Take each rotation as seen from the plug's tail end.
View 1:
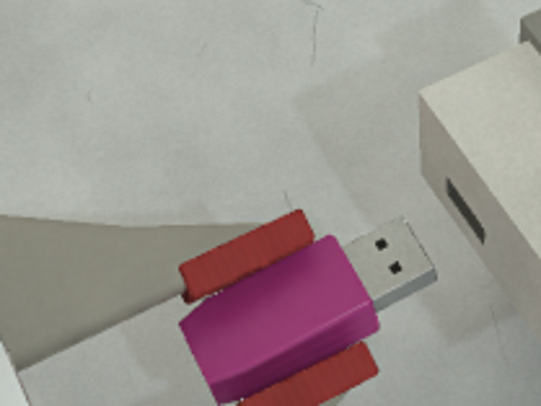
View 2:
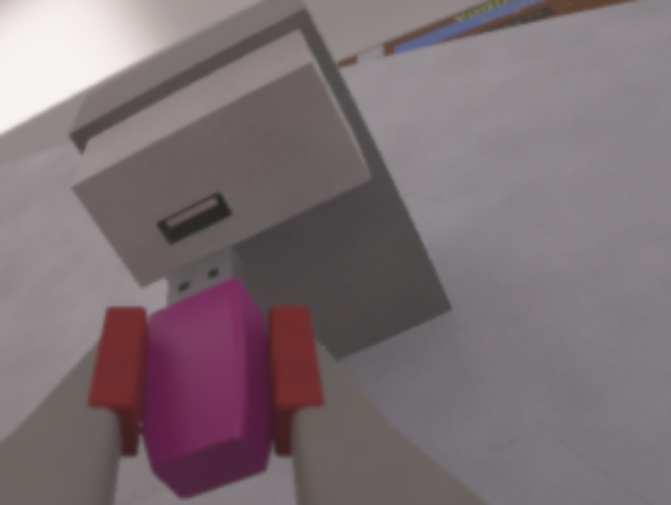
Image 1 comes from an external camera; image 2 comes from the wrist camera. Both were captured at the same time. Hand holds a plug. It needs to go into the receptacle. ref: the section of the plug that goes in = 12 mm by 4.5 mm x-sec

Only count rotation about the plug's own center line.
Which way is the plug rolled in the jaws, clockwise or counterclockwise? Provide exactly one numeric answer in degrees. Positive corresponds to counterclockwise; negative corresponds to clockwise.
28.8
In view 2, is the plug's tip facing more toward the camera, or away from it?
away
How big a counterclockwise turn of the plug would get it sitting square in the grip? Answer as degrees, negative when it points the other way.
-28.8
